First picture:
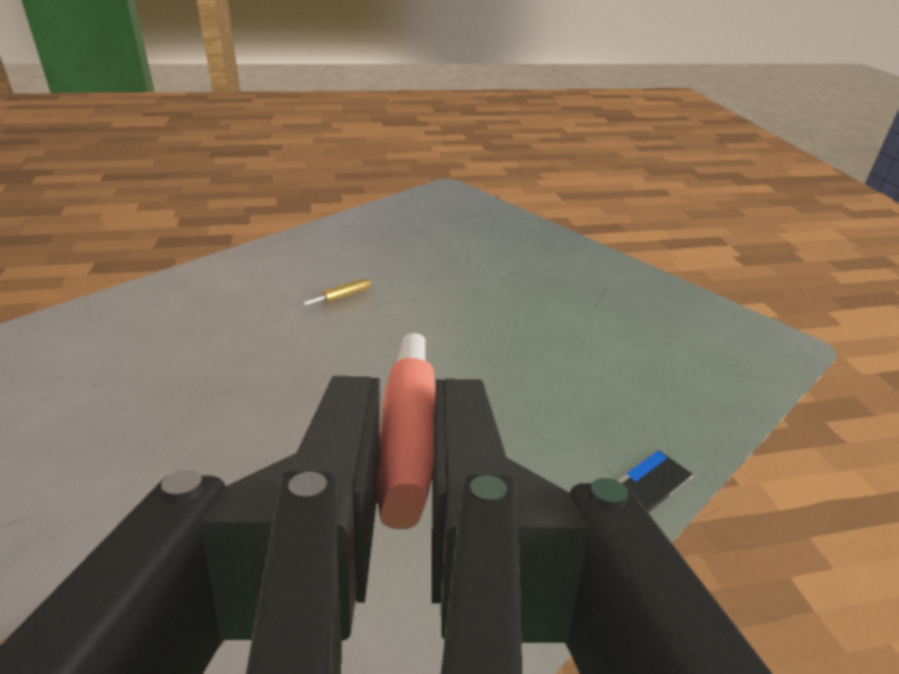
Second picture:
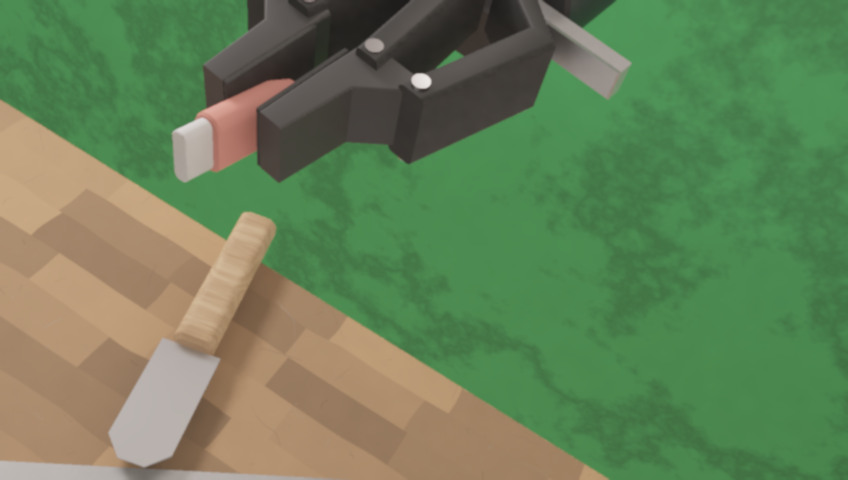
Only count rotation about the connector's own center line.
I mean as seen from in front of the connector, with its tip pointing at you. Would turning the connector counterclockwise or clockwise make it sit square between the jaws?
clockwise
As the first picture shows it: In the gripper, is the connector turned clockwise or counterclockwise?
clockwise
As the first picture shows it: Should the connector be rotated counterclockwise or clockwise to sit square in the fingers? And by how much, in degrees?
11.3 deg counterclockwise
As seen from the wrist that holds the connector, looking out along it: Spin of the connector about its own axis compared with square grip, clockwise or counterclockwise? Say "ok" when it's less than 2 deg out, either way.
clockwise
